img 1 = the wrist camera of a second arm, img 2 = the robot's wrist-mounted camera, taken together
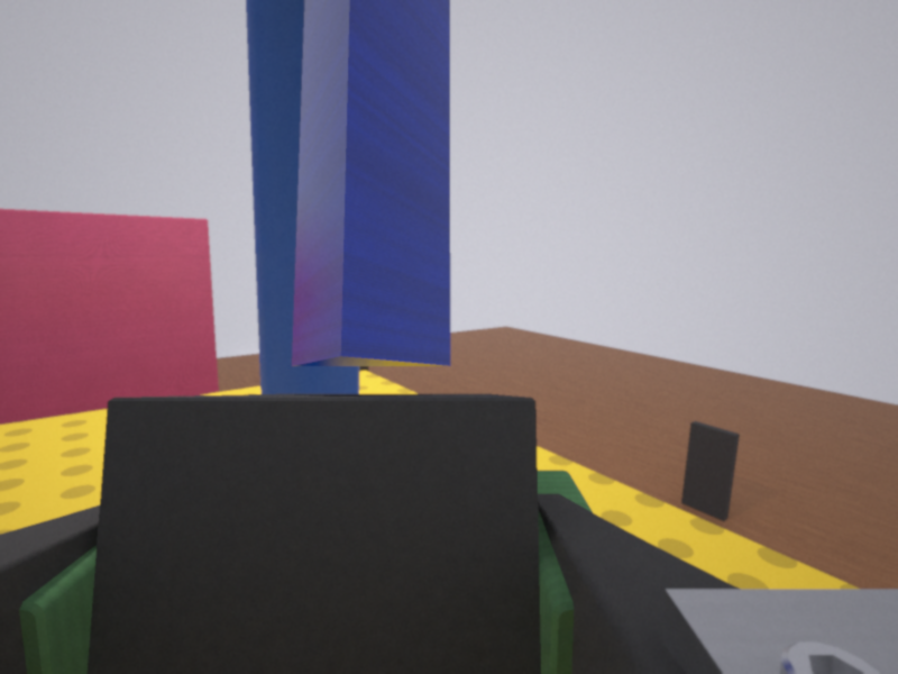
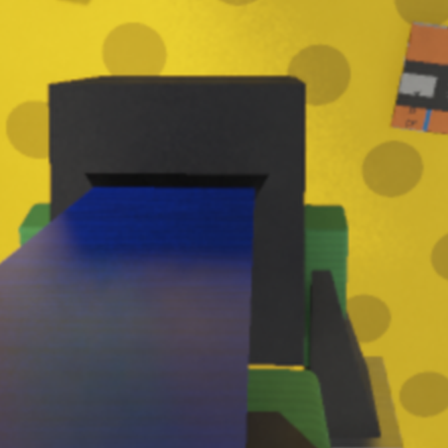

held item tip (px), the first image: [363, 363]
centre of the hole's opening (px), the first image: [363, 395]
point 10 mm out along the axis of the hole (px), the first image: [364, 334]
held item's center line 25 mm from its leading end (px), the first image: [365, 217]
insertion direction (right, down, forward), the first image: [0.00, 0.99, -0.11]
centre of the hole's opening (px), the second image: [177, 226]
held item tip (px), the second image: [174, 234]
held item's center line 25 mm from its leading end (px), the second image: [158, 267]
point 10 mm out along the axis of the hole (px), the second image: [171, 238]
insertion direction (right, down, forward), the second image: [0.02, -0.08, 1.00]
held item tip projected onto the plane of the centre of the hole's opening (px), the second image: [176, 228]
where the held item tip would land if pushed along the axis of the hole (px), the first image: [362, 395]
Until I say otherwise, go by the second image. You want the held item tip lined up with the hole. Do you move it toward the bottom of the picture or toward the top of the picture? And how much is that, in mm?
0 mm
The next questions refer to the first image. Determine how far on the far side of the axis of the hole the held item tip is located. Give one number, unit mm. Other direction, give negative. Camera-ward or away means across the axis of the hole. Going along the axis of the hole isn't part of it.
0
